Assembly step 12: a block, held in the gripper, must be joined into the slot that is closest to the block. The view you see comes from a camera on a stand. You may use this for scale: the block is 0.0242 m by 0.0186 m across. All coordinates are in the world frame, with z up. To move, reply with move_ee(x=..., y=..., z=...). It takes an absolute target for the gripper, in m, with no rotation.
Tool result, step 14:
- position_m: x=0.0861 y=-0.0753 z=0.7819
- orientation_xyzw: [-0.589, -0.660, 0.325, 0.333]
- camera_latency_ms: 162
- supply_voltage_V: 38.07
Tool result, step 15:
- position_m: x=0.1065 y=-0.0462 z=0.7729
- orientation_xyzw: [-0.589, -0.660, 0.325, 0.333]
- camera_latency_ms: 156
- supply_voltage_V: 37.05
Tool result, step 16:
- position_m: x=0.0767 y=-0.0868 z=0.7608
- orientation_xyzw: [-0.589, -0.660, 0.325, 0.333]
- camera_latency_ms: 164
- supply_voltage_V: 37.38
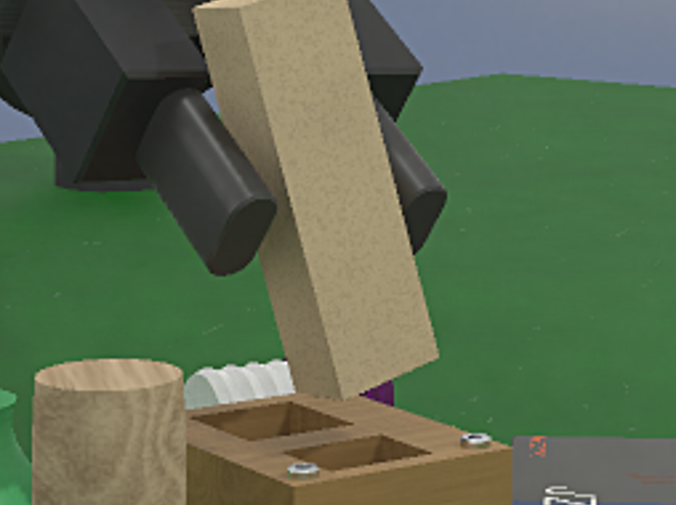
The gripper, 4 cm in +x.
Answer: move_ee(x=0.1167, y=-0.0868, z=0.7608)
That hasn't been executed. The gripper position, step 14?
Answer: x=0.0861 y=-0.0753 z=0.7819
